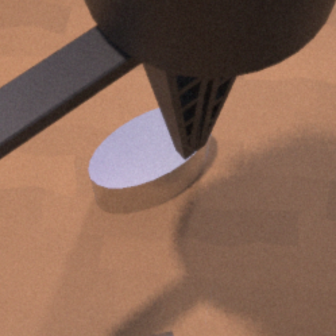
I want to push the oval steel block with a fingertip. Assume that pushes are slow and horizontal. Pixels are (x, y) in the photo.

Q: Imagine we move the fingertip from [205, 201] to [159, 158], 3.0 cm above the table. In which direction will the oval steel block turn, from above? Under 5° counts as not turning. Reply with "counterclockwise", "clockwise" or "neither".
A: neither
